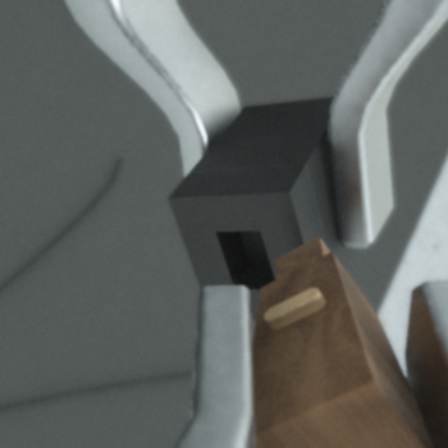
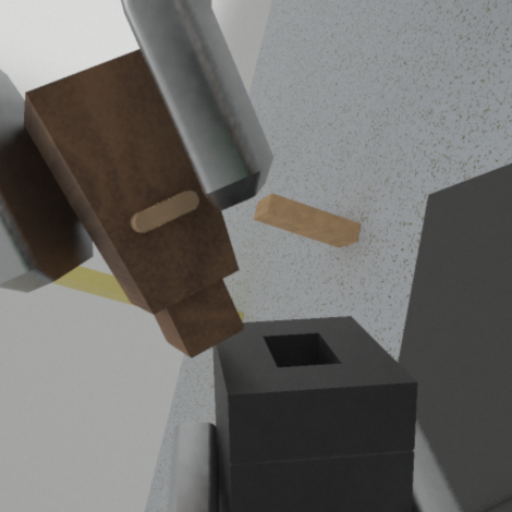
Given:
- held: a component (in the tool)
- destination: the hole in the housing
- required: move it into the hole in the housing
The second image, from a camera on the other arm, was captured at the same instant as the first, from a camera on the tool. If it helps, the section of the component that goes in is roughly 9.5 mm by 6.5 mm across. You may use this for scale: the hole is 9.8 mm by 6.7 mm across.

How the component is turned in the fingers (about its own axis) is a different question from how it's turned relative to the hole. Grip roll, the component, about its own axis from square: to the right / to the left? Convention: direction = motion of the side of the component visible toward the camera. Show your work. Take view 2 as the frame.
Across its tip, its midline runs from (179, 350) to (228, 324)
Square in the fingers, that would run from (179, 346) to (230, 328)
So it's rolled about 31° to the right
Answer: right
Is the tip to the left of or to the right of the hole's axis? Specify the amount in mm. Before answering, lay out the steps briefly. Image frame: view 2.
Tip at (204, 337), hole at (299, 348)
Gap along the axis ≈ 1.9 mm
Pushed straight in, it lands at (205, 353)
Its miss has a component of 94.3 px to the left
Scale that way ≈ 9.08 px/mm
Offset = 94.3 / 9.08 = 10.4 mm
Answer: left, 10.4 mm
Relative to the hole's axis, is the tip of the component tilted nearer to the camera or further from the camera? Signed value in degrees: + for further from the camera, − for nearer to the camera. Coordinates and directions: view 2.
-1
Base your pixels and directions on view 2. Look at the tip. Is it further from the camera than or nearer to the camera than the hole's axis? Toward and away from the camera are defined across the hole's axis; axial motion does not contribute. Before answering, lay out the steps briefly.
View 2: tip at (204, 337), hole at (299, 348)
View 1: tip at (315, 271), hole at (247, 261)
Let g be the gap along the axis, d the offset away from view 2's camera, and s the offset to the right in view 2
s ≈ -10.4 mm
In view 2 it looks 1.1 mm out along the axis: 0.94 g + 0.35 d + 0.03 s = 1.1
In view 1 it looks 8.3 mm across the axis (right is positive): 0.53 d - 0.85 s = 8.3
Solving: g = 1.9 mm, d = -1.0 mm
Answer: nearer
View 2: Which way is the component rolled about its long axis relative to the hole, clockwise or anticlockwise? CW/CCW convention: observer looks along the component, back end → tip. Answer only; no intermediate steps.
anticlockwise
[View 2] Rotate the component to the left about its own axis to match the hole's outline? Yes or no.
yes
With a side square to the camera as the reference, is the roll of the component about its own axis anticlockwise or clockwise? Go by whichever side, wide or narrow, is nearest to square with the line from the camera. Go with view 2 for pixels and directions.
anticlockwise
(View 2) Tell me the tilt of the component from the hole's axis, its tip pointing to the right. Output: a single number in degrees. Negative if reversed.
22
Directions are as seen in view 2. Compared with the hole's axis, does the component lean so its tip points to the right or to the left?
right
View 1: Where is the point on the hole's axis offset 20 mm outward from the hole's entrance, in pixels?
(185, 368)
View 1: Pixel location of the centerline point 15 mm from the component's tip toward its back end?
(330, 358)
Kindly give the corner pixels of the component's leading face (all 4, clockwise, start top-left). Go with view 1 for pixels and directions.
(276, 258), (319, 236), (353, 284), (312, 305)
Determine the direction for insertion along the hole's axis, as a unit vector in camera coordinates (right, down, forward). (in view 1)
[0.36, -0.45, 0.82]
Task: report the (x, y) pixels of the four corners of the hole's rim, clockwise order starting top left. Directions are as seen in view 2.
(262, 336), (318, 332), (341, 363), (277, 367)
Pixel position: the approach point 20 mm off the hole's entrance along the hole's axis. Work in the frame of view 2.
(298, 165)
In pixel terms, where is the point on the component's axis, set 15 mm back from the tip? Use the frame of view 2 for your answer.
(146, 211)
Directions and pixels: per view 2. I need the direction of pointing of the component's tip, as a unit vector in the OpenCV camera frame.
[0.40, 0.90, 0.18]
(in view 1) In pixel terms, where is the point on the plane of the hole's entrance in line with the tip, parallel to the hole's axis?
(319, 262)
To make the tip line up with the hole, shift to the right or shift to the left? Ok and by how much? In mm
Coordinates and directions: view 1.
left, 8.7 mm
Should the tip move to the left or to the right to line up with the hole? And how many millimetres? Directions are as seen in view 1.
left, 8.7 mm
